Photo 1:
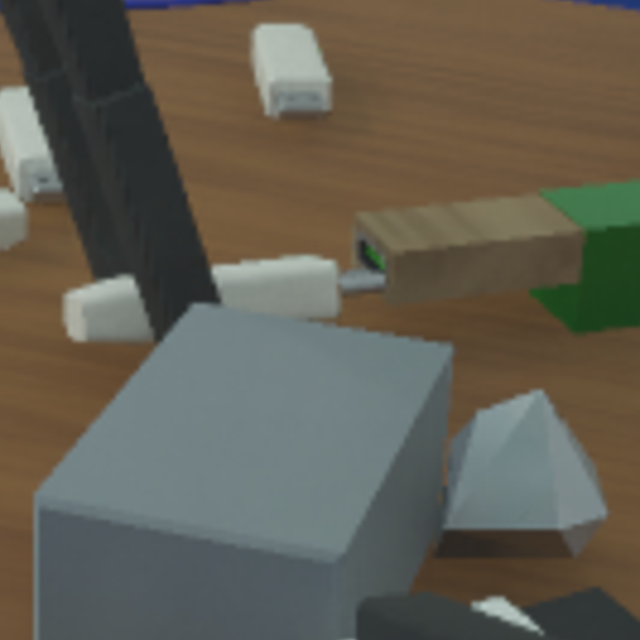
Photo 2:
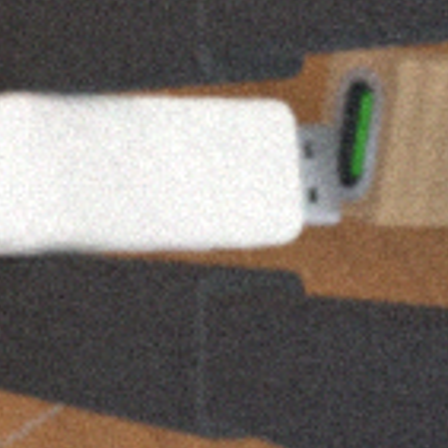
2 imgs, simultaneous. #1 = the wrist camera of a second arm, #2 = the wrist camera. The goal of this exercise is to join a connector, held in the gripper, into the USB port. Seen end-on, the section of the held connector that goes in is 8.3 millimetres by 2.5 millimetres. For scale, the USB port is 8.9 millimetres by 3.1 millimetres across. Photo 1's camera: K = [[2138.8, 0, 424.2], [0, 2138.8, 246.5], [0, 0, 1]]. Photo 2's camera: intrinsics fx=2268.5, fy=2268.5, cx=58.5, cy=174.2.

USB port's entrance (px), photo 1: [371, 259]
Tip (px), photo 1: [374, 280]
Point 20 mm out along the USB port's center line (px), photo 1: [226, 275]
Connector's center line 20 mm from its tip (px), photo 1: [229, 298]
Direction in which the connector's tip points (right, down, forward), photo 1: [0.90, -0.11, 0.42]
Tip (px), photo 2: [328, 174]
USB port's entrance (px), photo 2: [354, 134]
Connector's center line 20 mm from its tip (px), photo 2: [144, 174]
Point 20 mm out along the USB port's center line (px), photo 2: [172, 126]
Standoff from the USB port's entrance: 1 mm
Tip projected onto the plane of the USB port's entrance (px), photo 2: [336, 174]
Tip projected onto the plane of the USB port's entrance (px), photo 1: [381, 279]
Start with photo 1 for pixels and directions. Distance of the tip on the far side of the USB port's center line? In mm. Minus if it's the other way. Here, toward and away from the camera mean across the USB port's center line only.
-3
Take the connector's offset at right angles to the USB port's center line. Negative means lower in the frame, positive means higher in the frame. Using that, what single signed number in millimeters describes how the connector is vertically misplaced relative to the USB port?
-3 mm
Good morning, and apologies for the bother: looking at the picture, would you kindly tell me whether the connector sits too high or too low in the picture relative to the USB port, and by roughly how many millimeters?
Too low, by 3 mm
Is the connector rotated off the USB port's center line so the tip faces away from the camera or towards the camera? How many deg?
1° away
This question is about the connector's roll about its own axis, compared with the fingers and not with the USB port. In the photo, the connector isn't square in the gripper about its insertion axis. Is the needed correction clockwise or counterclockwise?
Clockwise
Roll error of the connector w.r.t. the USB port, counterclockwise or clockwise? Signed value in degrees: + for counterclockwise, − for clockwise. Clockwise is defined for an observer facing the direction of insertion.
+18
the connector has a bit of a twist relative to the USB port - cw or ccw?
ccw
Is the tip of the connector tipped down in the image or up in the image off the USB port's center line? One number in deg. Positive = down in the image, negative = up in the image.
0
